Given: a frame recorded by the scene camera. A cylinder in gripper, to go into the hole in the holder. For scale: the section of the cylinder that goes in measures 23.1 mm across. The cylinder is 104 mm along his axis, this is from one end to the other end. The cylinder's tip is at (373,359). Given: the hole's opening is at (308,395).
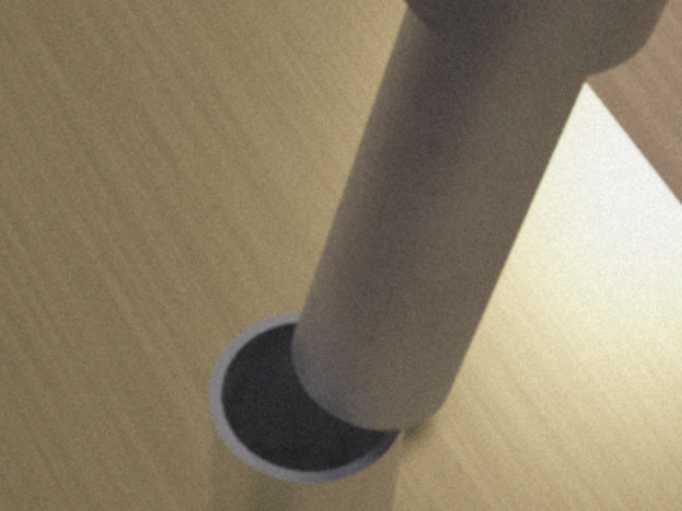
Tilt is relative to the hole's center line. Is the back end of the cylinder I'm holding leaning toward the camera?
No.

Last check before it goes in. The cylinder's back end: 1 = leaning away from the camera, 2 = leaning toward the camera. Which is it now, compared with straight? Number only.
1

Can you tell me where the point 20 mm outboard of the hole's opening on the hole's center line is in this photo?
(315,314)

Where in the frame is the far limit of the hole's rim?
(316,322)

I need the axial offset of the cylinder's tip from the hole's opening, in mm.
3.3

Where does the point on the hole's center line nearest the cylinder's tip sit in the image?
(309,382)

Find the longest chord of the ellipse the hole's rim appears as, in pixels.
174

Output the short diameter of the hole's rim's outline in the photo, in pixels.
150

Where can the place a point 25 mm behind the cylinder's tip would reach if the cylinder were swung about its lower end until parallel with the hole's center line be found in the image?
(385,255)

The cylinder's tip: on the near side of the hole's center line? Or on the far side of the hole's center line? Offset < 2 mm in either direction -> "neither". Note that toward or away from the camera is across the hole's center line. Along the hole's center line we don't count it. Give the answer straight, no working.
far side

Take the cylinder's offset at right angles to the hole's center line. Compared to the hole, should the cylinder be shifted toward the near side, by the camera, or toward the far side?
Toward the near side, 4.7 mm.

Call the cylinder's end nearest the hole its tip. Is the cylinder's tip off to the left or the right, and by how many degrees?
The left, 9°

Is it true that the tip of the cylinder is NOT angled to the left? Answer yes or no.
no

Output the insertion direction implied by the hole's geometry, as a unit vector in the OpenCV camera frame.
[-0.05, 0.66, 0.75]

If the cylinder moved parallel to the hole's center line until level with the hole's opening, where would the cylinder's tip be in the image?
(371,372)

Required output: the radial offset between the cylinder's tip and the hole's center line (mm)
9.6
